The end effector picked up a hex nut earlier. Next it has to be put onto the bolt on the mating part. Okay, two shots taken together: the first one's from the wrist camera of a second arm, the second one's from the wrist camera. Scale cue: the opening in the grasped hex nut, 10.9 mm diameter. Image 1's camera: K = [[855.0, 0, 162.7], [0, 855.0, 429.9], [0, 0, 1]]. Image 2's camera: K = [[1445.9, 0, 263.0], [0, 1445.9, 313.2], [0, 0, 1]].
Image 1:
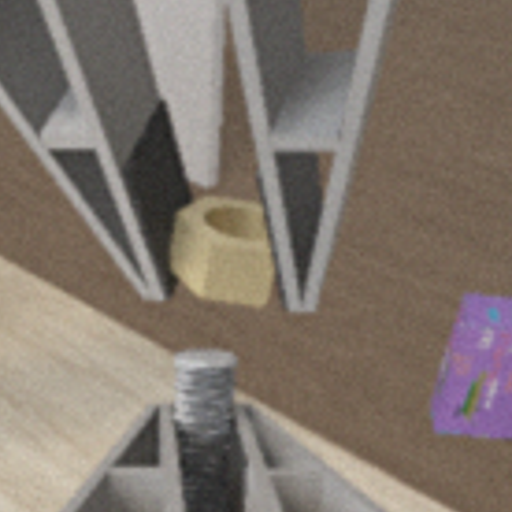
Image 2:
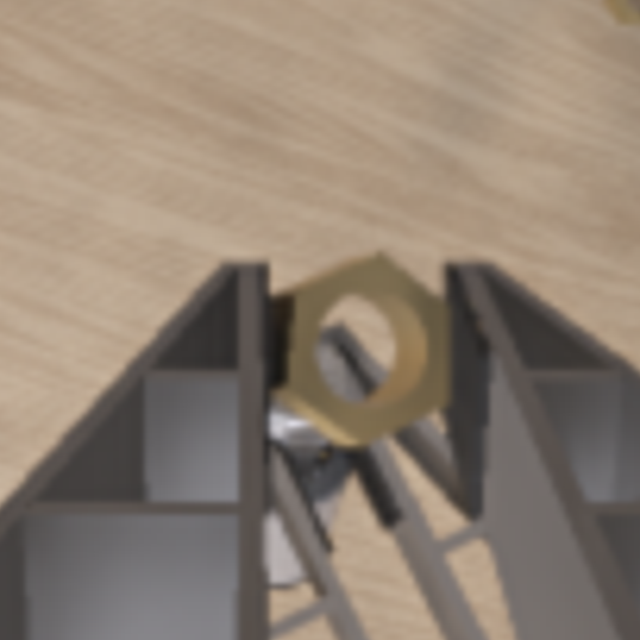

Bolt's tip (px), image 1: [205, 356]
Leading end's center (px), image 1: [229, 276]
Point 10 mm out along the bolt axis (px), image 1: [207, 290]
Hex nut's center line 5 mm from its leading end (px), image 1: [236, 245]
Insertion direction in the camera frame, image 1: [-0.02, 0.95, 0.30]
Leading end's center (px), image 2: [343, 349]
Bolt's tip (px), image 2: [305, 382]
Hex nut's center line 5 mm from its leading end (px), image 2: [360, 349]
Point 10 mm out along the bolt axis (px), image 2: [309, 357]
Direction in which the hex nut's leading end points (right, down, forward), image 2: [-0.27, 0.03, 0.96]
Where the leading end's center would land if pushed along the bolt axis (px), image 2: [335, 380]
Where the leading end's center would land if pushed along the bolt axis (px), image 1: [226, 358]
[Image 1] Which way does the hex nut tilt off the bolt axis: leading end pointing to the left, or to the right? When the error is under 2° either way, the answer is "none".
Left
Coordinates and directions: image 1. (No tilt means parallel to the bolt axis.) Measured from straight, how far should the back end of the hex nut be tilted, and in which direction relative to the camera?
20°, away from the camera
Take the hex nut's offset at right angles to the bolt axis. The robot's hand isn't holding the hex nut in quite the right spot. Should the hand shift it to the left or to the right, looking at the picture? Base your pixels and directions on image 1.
It should shift it to the left.
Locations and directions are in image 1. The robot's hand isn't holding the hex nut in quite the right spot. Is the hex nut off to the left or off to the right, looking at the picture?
It's off to the right.
